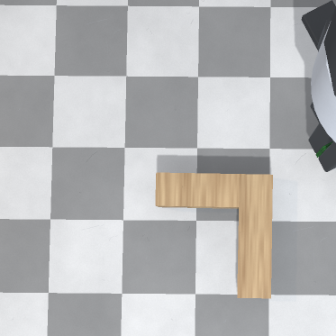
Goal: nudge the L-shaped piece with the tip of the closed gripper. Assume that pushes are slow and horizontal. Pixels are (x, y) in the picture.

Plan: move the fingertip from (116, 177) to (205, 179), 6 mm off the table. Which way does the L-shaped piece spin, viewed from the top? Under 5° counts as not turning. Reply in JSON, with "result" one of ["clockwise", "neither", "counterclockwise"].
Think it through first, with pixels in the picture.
In the picture, it goes mostly right.
The center of mass is at (232, 217).
The push's line passes above the center of mass.
Pushing right, above the center of mass, turns it clockwise.
Answer: {"result": "clockwise"}
